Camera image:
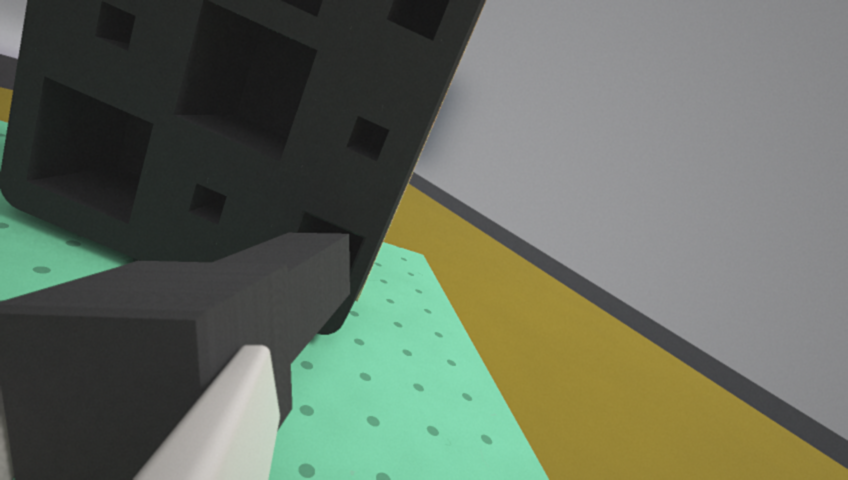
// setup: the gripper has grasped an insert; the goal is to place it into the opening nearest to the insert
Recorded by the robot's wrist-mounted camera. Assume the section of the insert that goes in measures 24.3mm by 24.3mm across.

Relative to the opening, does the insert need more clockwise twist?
Yes.
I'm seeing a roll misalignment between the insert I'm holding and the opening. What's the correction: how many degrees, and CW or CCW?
23° CW
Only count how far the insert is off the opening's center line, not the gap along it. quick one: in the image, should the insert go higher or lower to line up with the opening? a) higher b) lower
a
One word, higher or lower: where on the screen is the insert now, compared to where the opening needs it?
lower
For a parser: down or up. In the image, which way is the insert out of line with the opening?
down
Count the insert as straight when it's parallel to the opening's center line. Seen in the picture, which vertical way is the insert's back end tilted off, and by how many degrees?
Up, 7°
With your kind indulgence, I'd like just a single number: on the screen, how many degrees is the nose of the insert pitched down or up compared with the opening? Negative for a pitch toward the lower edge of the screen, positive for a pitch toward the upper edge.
-7°
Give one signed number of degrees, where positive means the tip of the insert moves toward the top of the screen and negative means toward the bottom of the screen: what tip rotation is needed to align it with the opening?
7
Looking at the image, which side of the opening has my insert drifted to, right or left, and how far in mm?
Right, 1.6 mm
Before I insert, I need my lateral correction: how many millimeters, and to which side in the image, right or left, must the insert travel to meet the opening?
1.6 mm, left
